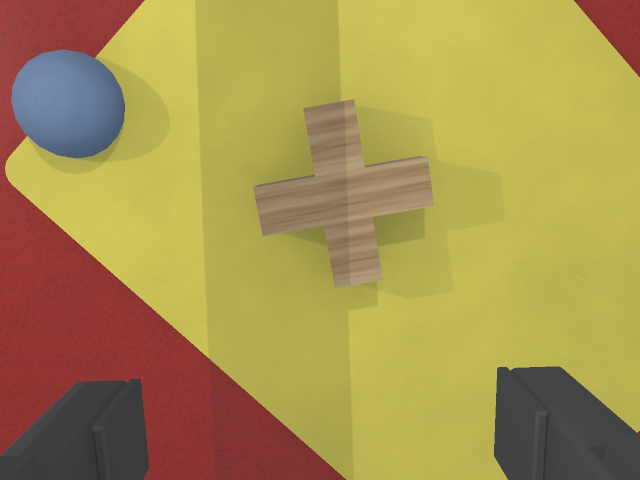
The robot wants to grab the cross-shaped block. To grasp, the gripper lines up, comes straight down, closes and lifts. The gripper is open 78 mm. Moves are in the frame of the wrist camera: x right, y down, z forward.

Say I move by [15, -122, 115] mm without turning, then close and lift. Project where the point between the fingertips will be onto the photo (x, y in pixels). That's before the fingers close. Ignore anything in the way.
[353, 60]

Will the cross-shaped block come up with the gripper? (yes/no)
no

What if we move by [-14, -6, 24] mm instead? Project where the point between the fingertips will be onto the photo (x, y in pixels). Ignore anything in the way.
[268, 362]
